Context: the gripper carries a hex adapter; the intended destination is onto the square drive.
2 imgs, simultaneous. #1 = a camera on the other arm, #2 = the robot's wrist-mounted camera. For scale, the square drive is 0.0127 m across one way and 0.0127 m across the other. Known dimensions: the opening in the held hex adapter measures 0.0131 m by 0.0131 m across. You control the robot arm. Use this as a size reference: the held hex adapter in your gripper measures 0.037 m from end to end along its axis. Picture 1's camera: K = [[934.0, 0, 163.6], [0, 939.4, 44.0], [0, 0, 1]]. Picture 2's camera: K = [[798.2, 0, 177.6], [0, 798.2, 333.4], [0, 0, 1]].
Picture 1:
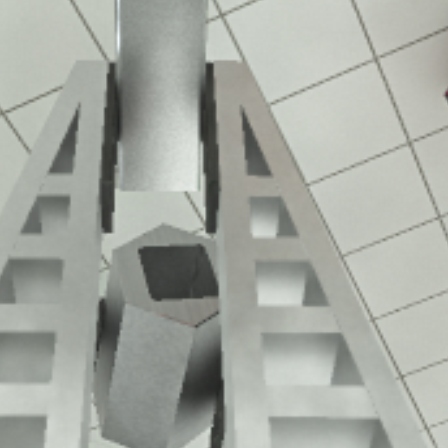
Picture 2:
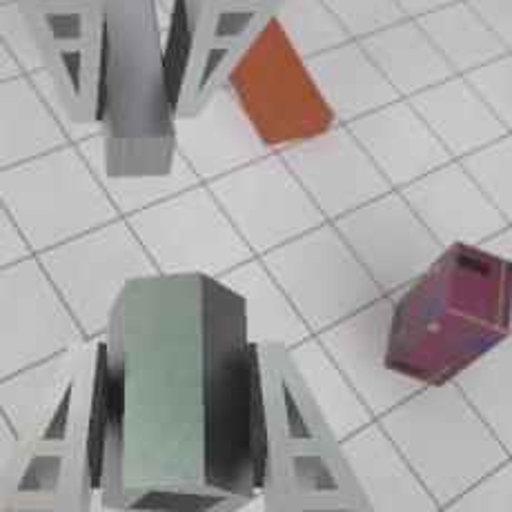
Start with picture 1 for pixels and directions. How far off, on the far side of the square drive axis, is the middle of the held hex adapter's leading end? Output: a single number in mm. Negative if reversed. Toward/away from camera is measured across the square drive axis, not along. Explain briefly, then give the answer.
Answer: Picture 1: leading end at (178, 271), square drive at (160, 164)
Picture 2: leading end at (176, 303), square drive at (140, 157)
Let g be the gap along the axis, d the offset away from picture 1's camera, and s the offset to the right in picture 1
s ≈ 3.5 mm
In picture 1 it looks 19.1 mm out along the axis: 0.76 g - 0.65 d + 0.01 s = 19.1
In picture 2 it looks 26.9 mm out along the axis: 0.82 g + 0.57 d + 0.08 s = 26.9
Solving: g = 29.2 mm, d = 4.8 mm
Answer: 4.8
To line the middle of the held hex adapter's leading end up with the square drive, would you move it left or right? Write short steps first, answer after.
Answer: Leading end at (178, 271), square drive at (160, 164)
Gap along the axis ≈ 29.1 mm
Pushed straight on, it lands at (181, 145)
Its miss has a component of 21.5 px right
Scale that way ≈ 6.16 px/mm
Offset = 21.5 / 6.16 = 3.5 mm
Answer: Left
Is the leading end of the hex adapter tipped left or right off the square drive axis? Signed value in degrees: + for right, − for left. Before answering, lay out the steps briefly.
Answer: Leading end at (178, 271)
30 mm back along its center line: (155, 380)
If it were straight, that would be at (176, 378)
The difference has a component of 20.9 px left
At about 5.04 px/mm, that's 20.9 / 5.04 = 4.1 mm
Its back end leans asin(4.1 / 30) = 8° that way, so its leading end points right
Answer: 8
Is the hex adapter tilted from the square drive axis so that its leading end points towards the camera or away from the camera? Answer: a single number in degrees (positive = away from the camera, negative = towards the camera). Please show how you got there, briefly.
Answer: Leading end at (178, 271)
30 mm back along its center line: (155, 380)
If it were straight, that would be at (176, 378)
The difference has a component of 3.8 px towards the camera
At about 4.28 px/mm, that's 3.8 / 4.28 = 0.9 mm
Its back end leans asin(0.9 / 30) = 2° that way, so its leading end points away from the camera
Answer: 2
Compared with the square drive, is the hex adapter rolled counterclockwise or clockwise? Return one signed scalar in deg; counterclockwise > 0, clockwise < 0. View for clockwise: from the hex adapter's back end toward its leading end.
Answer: -12
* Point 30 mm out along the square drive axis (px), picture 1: (159, 294)
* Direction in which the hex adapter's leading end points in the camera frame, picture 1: [0.15, -0.84, -0.52]
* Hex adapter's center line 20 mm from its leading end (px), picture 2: (176, 405)
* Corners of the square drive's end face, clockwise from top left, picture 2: (109, 138), (177, 135), (169, 175), (106, 178)
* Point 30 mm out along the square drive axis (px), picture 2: (160, 297)
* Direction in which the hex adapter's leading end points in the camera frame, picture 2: [0.00, -0.91, 0.42]
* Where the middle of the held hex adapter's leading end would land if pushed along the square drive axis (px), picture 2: (156, 171)
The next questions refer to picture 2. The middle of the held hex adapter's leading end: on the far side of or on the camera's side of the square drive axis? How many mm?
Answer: 5.3 mm to the far side
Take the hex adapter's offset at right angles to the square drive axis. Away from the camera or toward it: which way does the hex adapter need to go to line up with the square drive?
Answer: toward
